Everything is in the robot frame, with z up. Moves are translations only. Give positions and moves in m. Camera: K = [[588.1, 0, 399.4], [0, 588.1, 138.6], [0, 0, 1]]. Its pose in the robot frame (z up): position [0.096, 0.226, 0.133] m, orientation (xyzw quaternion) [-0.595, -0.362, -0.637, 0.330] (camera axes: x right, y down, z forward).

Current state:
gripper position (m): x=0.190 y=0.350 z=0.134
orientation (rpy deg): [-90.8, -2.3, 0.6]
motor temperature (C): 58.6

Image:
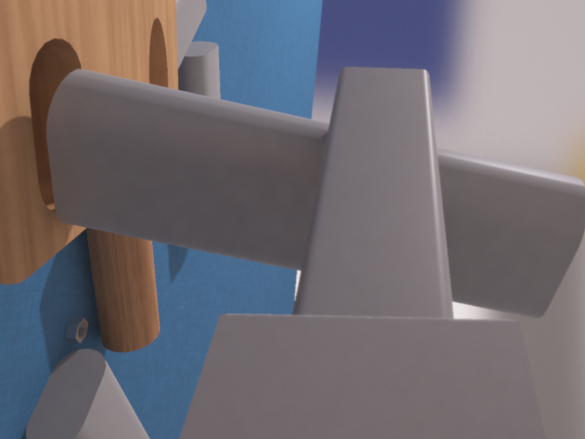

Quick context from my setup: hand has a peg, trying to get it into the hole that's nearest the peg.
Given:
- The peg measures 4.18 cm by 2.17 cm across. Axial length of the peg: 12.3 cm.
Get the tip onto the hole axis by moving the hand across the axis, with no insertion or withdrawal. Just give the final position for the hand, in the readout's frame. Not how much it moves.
x=0.186 y=0.354 z=0.134

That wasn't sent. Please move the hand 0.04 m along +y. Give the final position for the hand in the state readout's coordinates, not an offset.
x=0.190 y=0.390 z=0.134
